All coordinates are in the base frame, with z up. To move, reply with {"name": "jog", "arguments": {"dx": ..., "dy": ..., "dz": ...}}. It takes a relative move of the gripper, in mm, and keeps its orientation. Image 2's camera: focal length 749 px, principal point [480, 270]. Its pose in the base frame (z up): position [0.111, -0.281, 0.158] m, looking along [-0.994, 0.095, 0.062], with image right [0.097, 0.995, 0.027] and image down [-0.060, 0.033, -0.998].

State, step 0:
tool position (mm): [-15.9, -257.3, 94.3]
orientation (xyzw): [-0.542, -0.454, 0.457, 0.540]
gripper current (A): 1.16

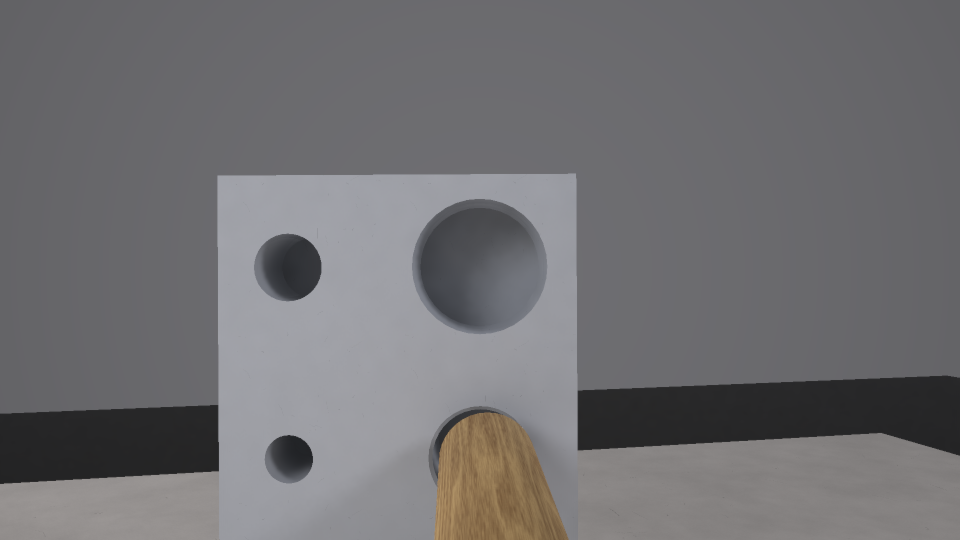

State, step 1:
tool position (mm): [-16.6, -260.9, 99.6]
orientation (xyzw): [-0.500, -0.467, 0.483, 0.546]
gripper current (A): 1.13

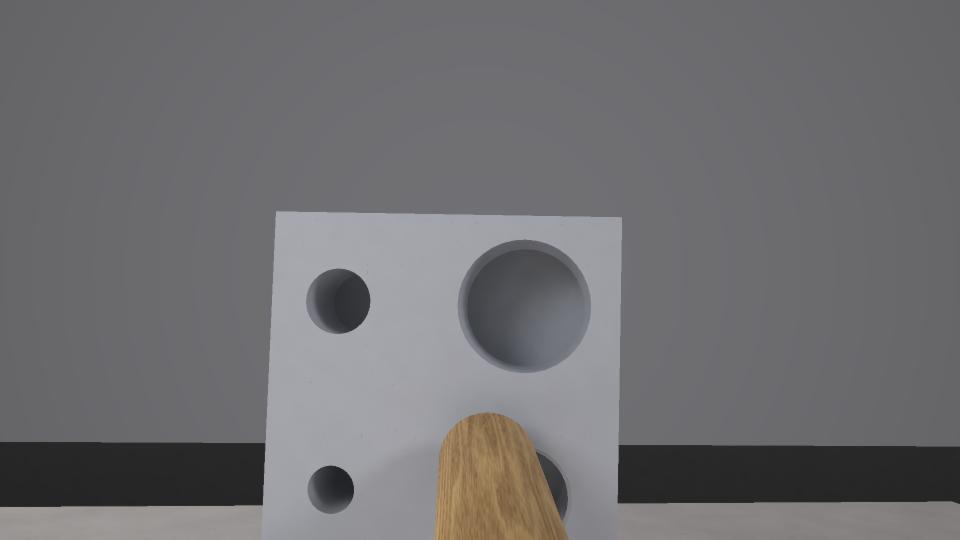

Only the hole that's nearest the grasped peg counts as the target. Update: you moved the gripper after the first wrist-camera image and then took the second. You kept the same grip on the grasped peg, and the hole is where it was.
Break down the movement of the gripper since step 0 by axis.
[-0.7, -3.6, 5.3]
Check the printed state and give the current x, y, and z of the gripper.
[-16.6, -260.9, 99.6]
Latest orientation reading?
[-0.500, -0.467, 0.483, 0.546]
